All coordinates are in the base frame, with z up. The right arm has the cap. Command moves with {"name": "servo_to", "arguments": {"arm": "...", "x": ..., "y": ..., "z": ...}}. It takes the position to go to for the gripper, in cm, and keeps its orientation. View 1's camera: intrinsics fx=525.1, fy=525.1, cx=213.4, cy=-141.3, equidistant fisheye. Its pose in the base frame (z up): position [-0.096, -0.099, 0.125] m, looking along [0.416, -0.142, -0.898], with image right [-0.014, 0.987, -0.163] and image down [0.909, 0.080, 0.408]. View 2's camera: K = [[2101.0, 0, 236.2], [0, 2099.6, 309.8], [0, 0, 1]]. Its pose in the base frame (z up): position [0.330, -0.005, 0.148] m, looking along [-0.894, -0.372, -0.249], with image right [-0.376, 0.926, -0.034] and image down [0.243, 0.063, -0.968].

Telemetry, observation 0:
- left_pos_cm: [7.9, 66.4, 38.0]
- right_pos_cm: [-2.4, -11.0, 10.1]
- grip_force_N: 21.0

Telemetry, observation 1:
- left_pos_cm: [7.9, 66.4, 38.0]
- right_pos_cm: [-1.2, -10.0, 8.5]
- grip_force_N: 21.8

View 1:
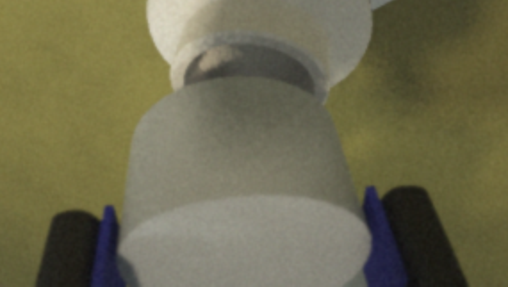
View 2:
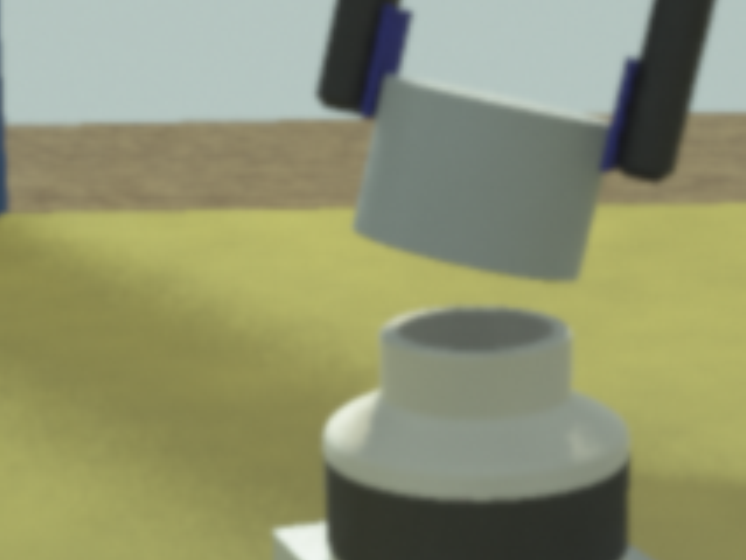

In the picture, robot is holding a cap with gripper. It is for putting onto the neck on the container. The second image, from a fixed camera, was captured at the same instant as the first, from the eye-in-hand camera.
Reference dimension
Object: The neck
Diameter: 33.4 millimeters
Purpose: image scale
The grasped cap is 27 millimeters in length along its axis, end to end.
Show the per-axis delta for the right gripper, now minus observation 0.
[1.2, 1.0, -1.6]

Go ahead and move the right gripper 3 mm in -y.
{"name": "servo_to", "arguments": {"arm": "right", "x": -1.2, "y": -10.3, "z": 8.5}}

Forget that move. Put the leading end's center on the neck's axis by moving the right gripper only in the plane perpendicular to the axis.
{"name": "servo_to", "arguments": {"arm": "right", "x": -1.5, "y": -9.9, "z": 8.5}}

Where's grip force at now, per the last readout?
21.8 N
